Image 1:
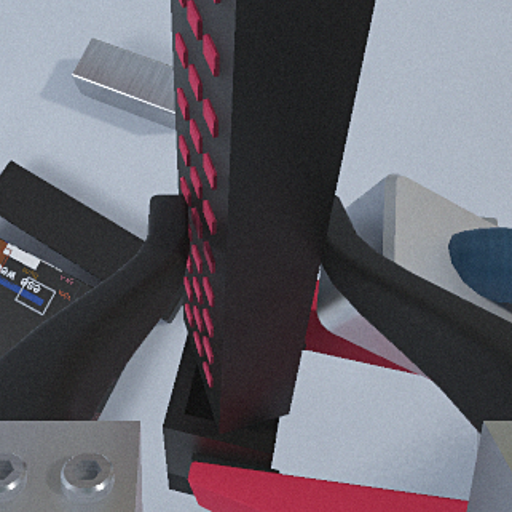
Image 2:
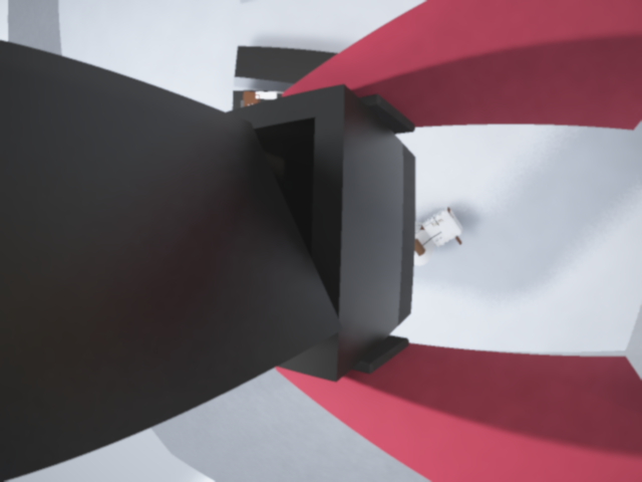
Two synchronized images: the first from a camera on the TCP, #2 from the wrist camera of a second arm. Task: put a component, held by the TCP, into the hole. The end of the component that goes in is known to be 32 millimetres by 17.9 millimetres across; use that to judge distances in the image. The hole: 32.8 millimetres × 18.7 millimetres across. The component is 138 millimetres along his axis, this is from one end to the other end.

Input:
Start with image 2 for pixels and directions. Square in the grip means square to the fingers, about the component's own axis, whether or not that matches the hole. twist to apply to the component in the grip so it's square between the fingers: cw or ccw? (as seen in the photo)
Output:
cw
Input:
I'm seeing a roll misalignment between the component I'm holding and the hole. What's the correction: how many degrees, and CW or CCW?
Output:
30° CW
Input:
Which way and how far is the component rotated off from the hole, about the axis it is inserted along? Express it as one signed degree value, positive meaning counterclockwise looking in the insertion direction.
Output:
+30°
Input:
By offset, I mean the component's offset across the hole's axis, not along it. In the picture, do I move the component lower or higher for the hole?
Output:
Move it higher in the picture.
